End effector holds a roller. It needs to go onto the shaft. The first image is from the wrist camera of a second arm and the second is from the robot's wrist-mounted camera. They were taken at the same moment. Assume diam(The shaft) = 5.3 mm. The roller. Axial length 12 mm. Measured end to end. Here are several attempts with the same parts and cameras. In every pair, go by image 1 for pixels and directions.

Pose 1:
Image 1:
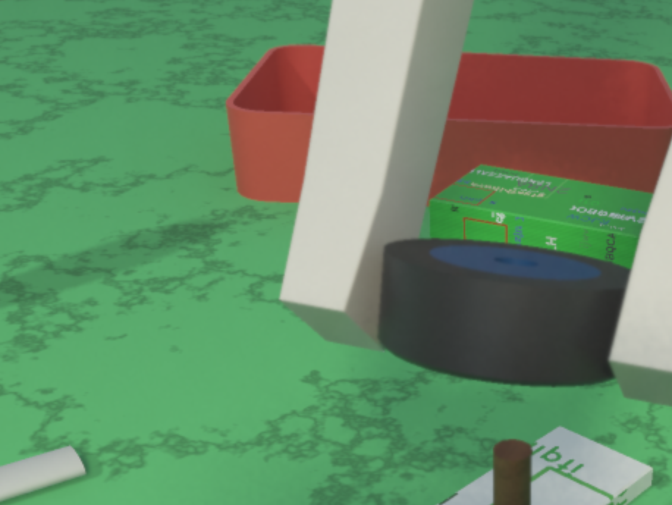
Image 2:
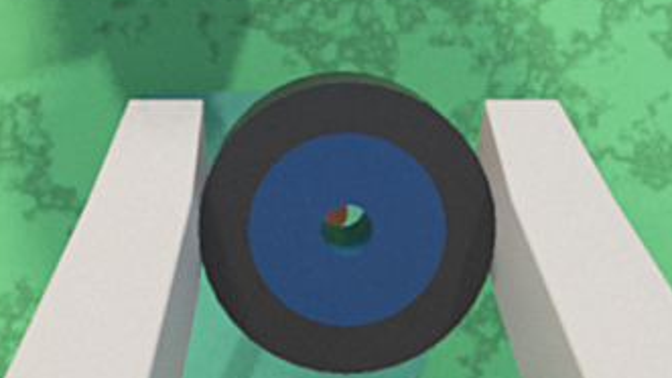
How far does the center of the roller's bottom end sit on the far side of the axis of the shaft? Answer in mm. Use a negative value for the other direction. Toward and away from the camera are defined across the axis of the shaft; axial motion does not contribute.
-0.5
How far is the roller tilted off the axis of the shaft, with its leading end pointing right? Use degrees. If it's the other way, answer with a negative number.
-5.3
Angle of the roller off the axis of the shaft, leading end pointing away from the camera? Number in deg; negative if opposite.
-14.4
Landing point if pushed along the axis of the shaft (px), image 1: (505, 451)

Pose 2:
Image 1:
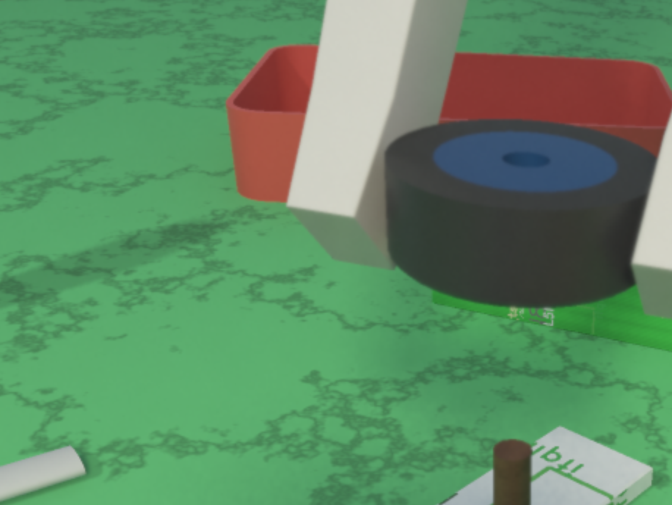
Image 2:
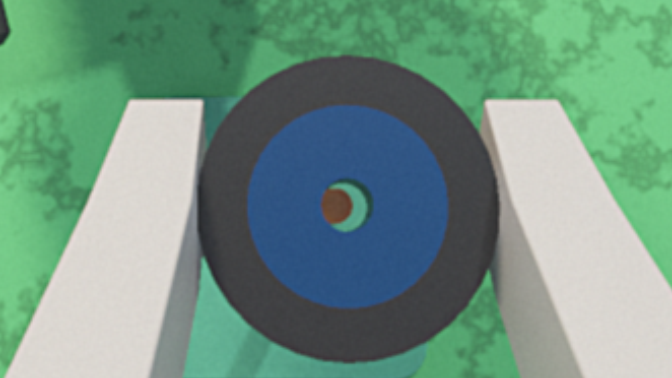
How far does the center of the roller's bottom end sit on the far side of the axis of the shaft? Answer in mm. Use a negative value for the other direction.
0.7
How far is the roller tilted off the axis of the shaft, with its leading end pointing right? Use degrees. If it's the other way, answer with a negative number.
-0.9
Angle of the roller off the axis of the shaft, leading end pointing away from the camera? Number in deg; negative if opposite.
0.4
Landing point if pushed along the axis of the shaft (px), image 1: (519, 446)

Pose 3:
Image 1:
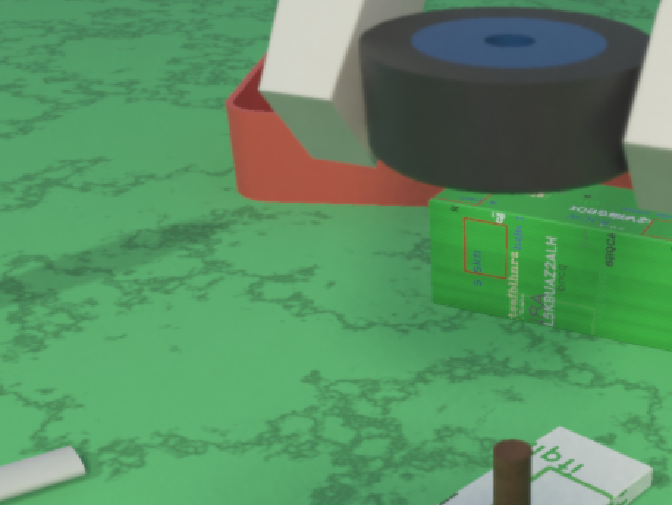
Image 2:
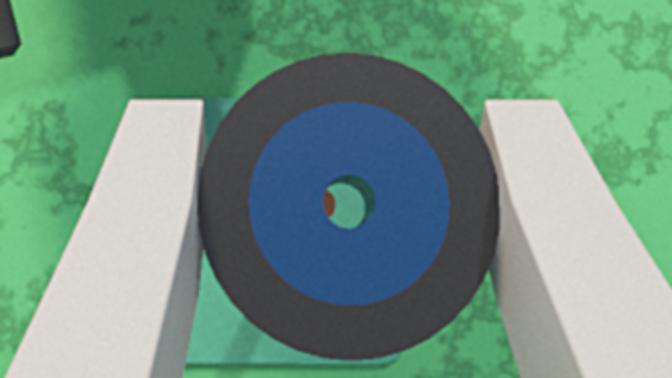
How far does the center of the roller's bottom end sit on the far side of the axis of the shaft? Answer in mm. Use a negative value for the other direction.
1.3
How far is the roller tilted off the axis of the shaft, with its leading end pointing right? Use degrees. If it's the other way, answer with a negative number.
1.8
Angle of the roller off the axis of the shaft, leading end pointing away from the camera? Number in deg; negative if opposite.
2.2
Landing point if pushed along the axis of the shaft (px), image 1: (508, 444)

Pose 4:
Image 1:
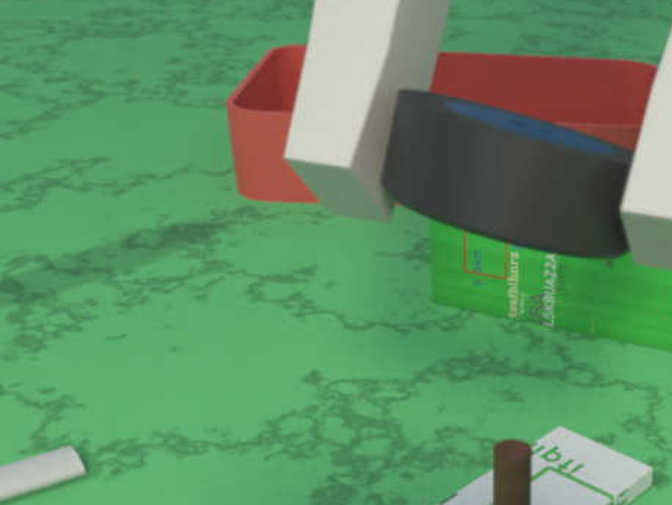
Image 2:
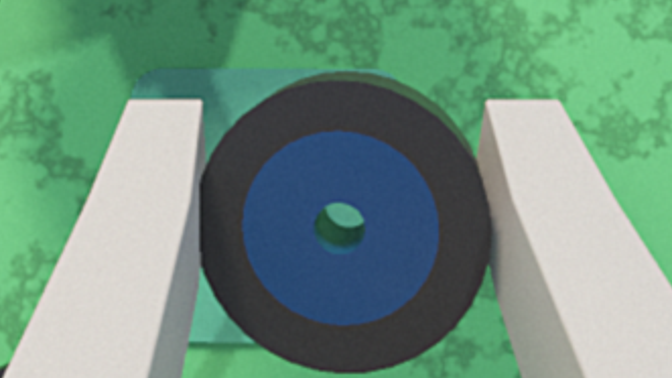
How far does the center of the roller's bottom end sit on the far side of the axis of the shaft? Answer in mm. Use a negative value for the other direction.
7.0
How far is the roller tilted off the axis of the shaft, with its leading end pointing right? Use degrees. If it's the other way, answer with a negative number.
-13.0
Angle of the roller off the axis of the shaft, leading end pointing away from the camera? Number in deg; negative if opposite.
-10.7
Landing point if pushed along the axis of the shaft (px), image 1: (505, 422)

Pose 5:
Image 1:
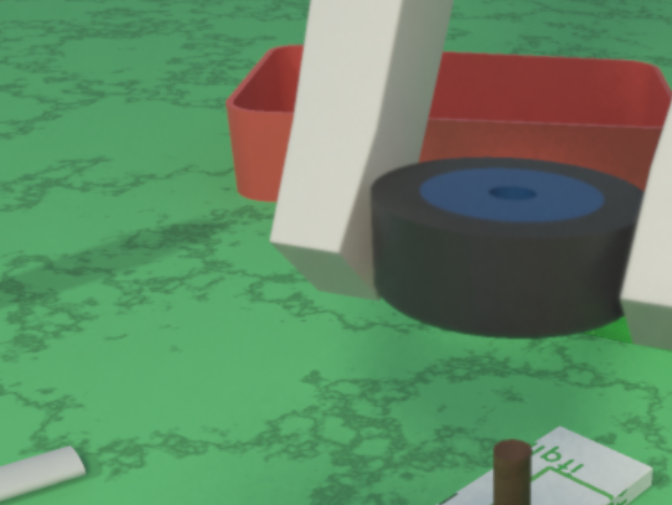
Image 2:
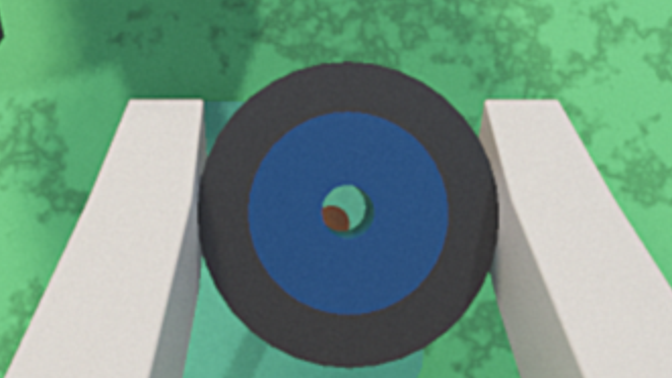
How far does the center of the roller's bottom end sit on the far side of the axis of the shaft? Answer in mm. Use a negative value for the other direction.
-2.0
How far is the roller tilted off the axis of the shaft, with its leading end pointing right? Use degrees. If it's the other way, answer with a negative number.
-0.9
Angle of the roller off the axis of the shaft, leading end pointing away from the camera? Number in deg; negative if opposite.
-3.3
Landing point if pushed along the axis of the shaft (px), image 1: (507, 457)
